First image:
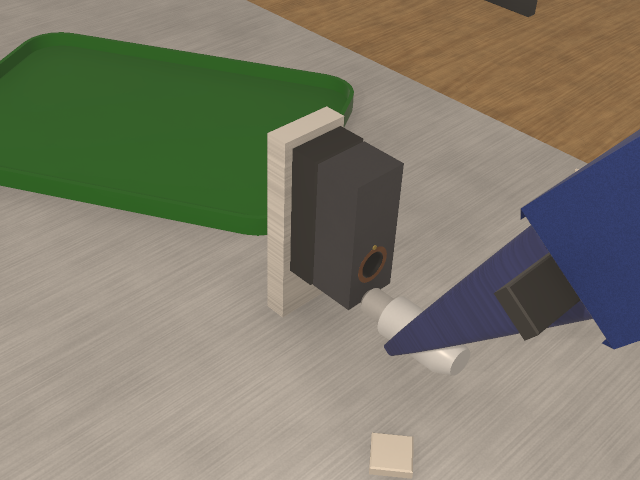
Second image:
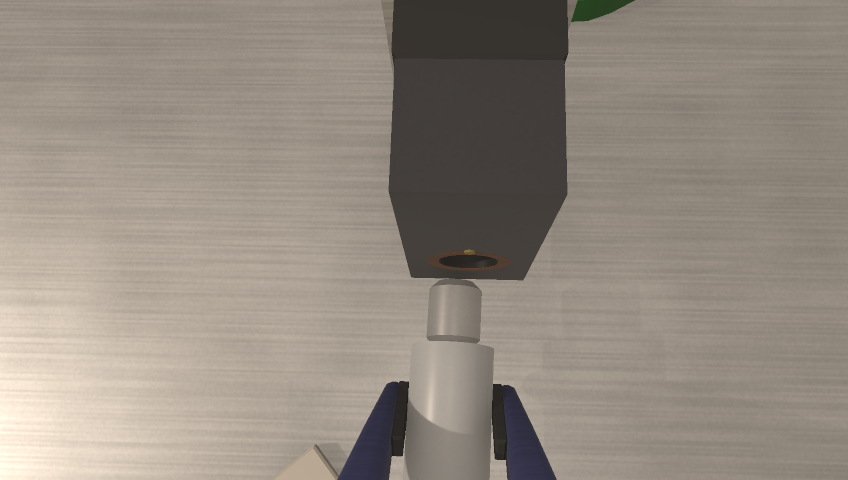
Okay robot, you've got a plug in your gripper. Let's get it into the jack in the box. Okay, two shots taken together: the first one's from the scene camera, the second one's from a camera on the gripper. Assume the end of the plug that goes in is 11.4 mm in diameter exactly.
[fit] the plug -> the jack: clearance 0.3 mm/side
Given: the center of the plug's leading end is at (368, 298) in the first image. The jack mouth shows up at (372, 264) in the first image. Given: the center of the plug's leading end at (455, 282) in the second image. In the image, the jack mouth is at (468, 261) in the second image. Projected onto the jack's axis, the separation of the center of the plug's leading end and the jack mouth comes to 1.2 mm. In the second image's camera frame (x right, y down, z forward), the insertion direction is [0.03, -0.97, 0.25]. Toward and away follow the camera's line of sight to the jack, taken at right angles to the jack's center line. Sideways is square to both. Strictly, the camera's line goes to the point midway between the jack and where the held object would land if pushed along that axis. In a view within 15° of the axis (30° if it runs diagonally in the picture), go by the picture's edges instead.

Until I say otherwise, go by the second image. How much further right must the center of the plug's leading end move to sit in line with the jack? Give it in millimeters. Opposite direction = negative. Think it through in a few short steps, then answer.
Tip at (455, 282), jack at (468, 261)
Gap along the axis ≈ 1.2 mm
Pushed straight in, it lands at (456, 277)
Its miss has a component of 12.0 px left
Scale that way ≈ 4.83 px/mm
Offset = 12.0 / 4.83 = 2.5 mm
Answer: 2.5

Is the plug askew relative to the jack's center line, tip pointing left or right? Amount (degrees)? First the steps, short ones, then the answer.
Tip at (455, 282)
30 mm back along its center line: (448, 425)
If it were straight, that would be at (453, 425)
The difference has a component of 4.2 px left
At about 4.85 px/mm, that's 4.2 / 4.85 = 0.9 mm
Its rear end leans asin(0.9 / 30) = 2° that way, so its tip points right
Answer: right, 2 deg

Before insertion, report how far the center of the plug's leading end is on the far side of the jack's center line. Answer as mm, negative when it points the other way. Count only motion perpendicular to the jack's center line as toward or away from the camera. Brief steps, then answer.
The second image: tip at (455, 282), jack at (468, 261)
The first image: tip at (368, 298), jack at (372, 264)
Let g be the gap along the axis, d the offset away from the second image's camera, and s the offset to the right in the second image
s ≈ -2.5 mm
In the second image it looks 4.7 mm out along the axis: 0.97 g + 0.22 d = 4.7
In the first image it looks 12.3 mm across the axis (down is positive): 0.67 d - 0.74 s = 12.3
Solving: g = 1.3 mm, d = 15.6 mm
Answer: 15.6
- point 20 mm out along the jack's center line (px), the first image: (410, 289)
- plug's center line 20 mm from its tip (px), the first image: (404, 323)
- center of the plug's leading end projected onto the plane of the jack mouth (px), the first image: (365, 296)
